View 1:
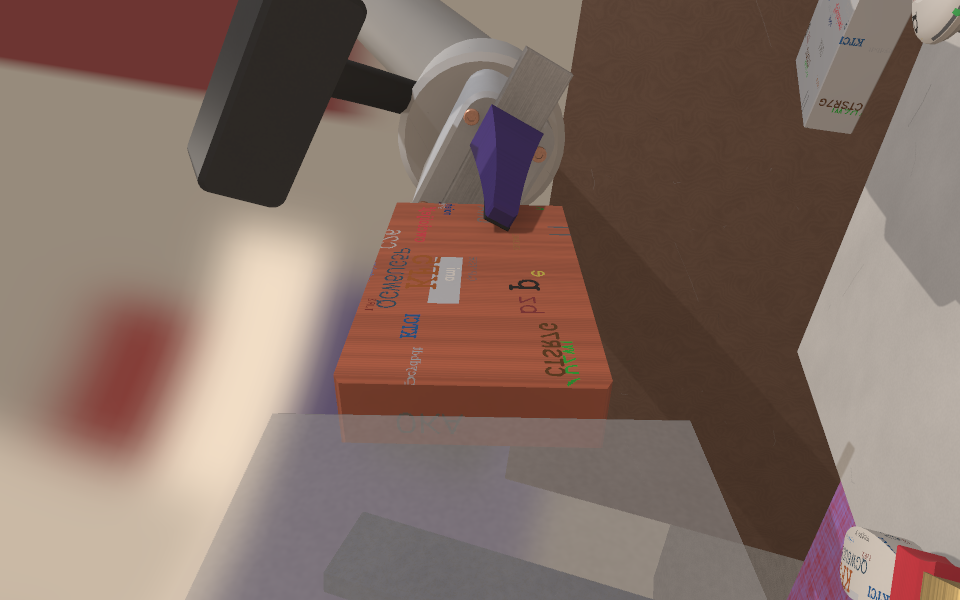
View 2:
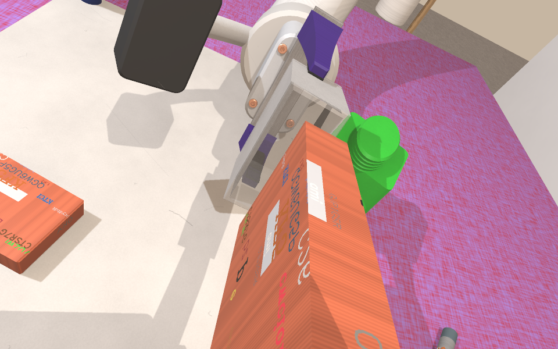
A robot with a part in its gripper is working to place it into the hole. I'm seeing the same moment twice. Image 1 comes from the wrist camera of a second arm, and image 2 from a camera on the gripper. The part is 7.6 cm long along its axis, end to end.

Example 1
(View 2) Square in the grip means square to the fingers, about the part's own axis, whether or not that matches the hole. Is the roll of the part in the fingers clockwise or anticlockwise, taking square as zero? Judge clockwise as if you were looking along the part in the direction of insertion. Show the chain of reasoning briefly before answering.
Across its leading end, its midline runs from [272, 177] to [305, 193]
Square in the fingers, that would run from [269, 184] to [308, 186]
So it's rolled about 28° clockwise
=> Clockwise
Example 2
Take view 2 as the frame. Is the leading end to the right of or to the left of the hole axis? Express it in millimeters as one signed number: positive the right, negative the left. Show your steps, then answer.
Leading end at [289, 185], hole at [281, 161]
Gap along the axis ≈ 15.8 mm
Pushed straight in, it lands at [290, 161]
Its miss has a component of 8.5 px to the right
Scale that way ≈ 2.85 px/mm
Offset = 8.5 / 2.85 = 3.0 mm
=> +3.0
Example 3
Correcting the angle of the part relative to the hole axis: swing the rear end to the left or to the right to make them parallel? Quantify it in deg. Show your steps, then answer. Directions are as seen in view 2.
Leading end at [289, 185]
50 mm back along its center line: [281, 327]
If it were straight, that would be at [281, 327]
The difference has a component of 0.0 px to the right
At about 5.26 px/mm, that's 0.0 / 5.26 = 0.0 mm
Its rear end leans asin(0.0 / 50) = 0° that way
=> 0°
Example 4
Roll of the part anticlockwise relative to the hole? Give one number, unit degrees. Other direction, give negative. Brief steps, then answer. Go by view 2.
Across its leading end, its midline runs from [272, 177] to [305, 193]
Matched to the hole, that would run from [272, 177] to [305, 194]
So it's rolled about 0°
=> 0
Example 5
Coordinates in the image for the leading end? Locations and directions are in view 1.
[472, 416]
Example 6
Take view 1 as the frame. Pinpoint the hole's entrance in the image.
[479, 480]
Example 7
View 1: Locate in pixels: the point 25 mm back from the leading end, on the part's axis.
[475, 330]
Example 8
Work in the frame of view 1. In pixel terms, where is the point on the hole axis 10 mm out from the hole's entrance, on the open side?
[480, 428]
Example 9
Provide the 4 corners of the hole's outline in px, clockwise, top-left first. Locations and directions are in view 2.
[293, 89], [343, 118], [272, 218], [229, 197]
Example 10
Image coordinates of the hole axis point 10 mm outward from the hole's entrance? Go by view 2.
[280, 175]
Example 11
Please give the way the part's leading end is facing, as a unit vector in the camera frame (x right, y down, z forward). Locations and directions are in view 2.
[0.05, -0.51, 0.86]
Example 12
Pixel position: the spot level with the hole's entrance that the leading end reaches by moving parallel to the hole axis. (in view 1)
[469, 493]
